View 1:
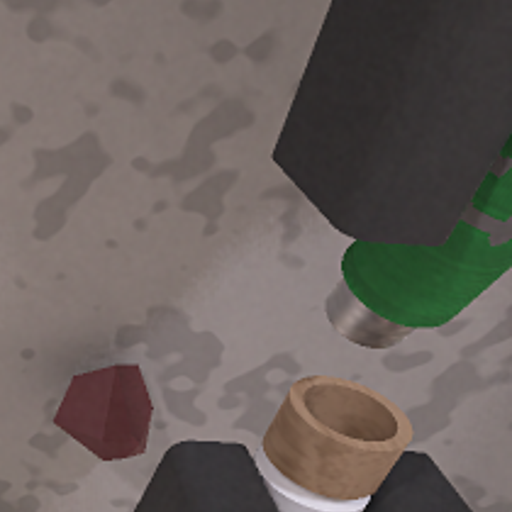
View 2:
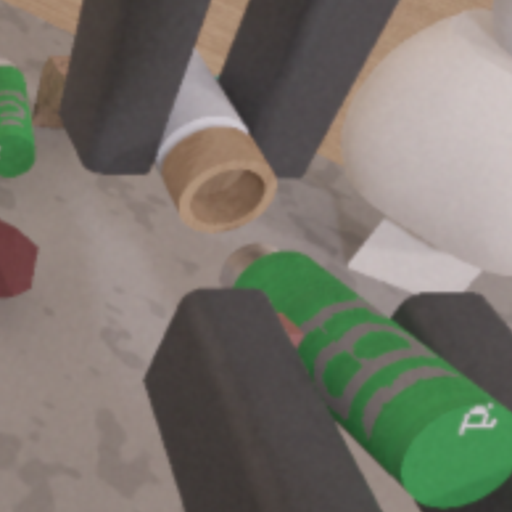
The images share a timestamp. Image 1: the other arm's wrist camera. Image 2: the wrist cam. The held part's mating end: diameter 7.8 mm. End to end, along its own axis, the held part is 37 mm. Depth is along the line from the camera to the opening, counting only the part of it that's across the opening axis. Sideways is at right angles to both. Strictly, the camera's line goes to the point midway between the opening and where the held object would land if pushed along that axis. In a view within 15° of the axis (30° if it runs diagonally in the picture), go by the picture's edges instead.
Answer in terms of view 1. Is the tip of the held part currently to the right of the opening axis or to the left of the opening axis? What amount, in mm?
left, 3.2 mm
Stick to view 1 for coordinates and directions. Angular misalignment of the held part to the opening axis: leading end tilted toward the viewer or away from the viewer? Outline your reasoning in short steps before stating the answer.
If it were straight, the held part would be seen about 63° from end-on
It's seen about 49° from end-on
Its tail end leans 63 - 49 = 14° toward the viewer, so its leading end points away from the viewer
Final answer: away
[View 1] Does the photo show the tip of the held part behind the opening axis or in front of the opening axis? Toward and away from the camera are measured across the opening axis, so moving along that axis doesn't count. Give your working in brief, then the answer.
View 1: leading end at (364, 317), opening at (350, 411)
View 2: leading end at (250, 271), opening at (227, 197)
Let g be the gap along the axis, d the offset away from view 1's camera, and s the offset to the right in view 1
s ≈ -3.2 mm
In view 1 it looks 8.7 mm out along the axis: 0.85 g + 0.52 d + 0.01 s = 8.7
In view 2 it looks -1.7 mm across the axis (right is positive): -0.99 d - 0.17 s = -1.7
Solving: g = 8.9 mm, d = 2.3 mm
Final answer: behind
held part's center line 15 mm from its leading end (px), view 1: (468, 213)
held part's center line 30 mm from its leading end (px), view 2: (412, 412)
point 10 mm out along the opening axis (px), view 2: (259, 254)
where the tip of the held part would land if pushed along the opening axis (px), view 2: (223, 221)
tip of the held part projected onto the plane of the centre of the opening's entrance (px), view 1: (323, 386)
